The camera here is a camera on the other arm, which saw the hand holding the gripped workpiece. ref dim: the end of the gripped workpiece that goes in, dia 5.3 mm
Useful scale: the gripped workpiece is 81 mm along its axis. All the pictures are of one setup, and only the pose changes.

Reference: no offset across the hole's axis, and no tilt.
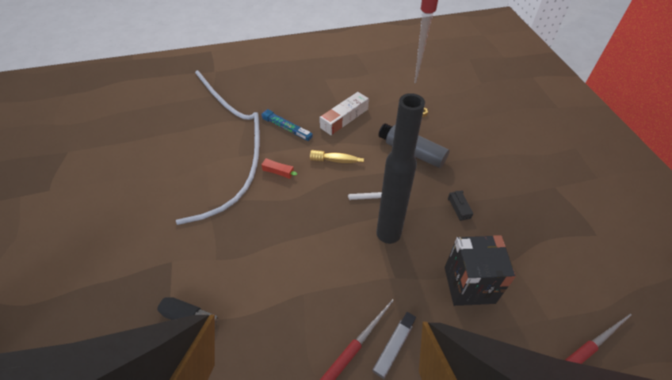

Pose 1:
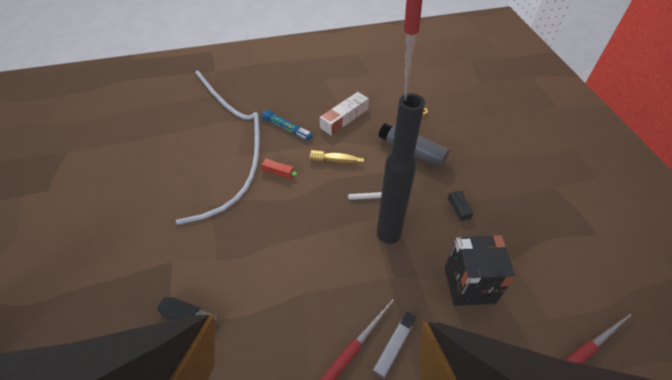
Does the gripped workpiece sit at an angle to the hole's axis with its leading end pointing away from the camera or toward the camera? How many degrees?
toward, 1 degree

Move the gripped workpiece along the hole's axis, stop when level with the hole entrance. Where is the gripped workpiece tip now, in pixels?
(404, 103)

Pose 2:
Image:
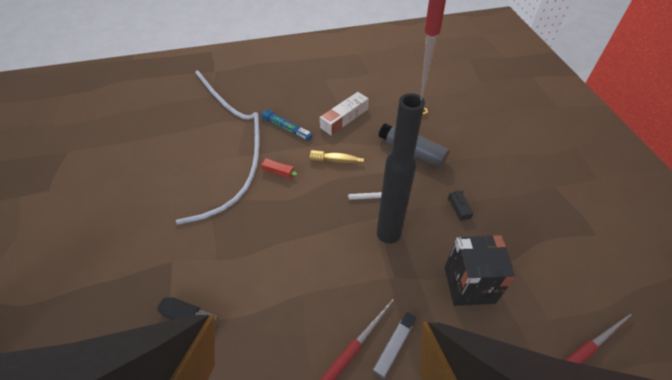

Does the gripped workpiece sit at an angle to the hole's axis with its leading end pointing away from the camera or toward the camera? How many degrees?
away, 2 degrees

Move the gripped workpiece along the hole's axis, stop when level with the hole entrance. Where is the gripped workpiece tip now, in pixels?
(419, 108)

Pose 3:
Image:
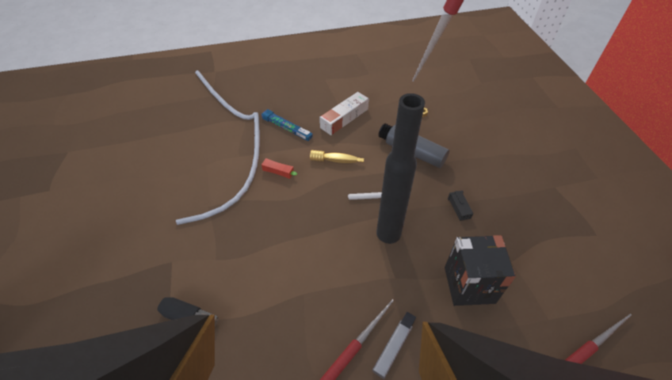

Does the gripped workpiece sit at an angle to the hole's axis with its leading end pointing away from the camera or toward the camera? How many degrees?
toward, 8 degrees

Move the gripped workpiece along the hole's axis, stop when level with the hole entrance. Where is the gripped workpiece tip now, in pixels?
(410, 96)

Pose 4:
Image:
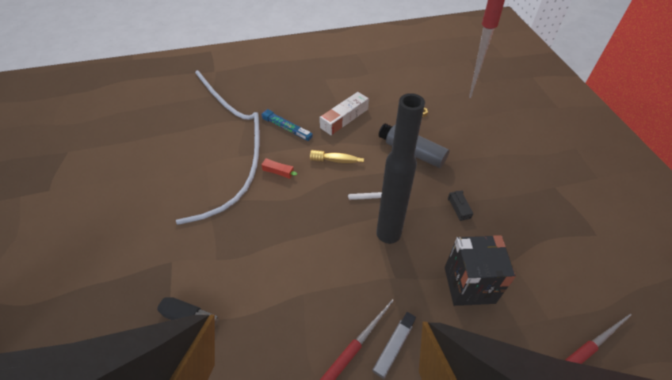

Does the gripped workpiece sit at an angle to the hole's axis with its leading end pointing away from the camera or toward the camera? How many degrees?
toward, 3 degrees

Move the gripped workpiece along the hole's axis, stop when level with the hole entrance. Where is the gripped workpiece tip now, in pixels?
(467, 106)

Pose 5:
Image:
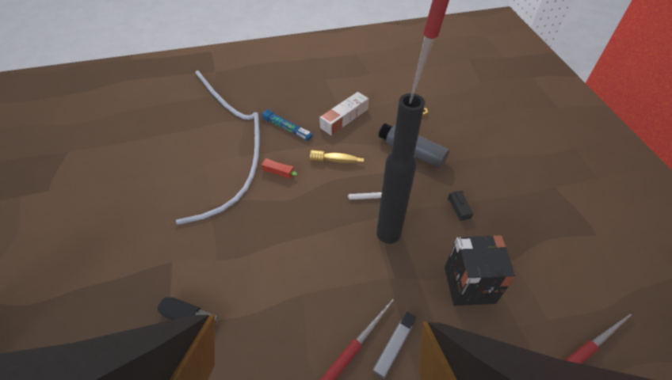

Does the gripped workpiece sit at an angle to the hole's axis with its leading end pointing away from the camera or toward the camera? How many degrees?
toward, 4 degrees

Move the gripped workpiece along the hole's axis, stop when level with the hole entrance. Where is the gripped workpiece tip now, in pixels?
(409, 106)

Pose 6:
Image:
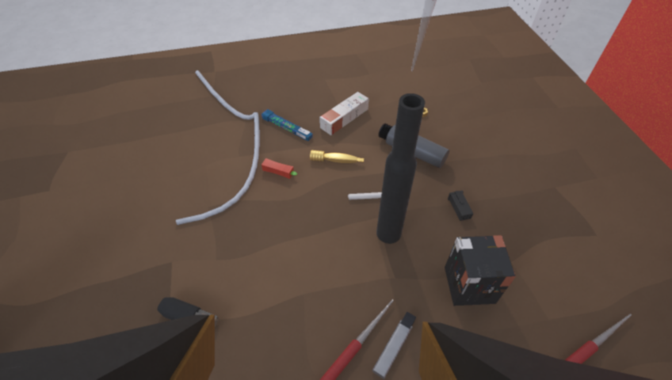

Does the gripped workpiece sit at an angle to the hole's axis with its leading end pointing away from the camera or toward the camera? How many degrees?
away, 2 degrees

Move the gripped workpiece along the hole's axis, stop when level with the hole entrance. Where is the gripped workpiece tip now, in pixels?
(406, 102)

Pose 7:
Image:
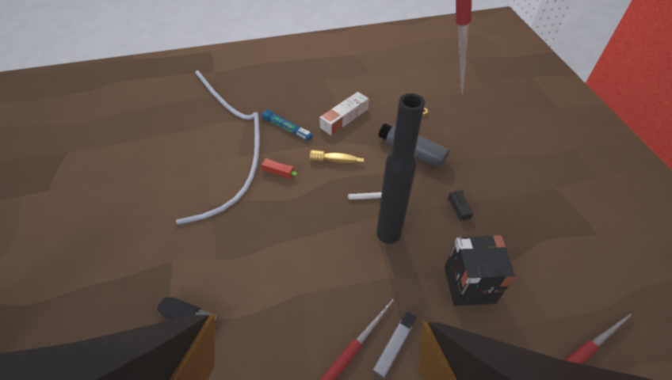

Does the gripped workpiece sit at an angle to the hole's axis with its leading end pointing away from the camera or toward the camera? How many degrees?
toward, 3 degrees

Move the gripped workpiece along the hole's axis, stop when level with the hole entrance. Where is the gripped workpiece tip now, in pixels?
(460, 100)
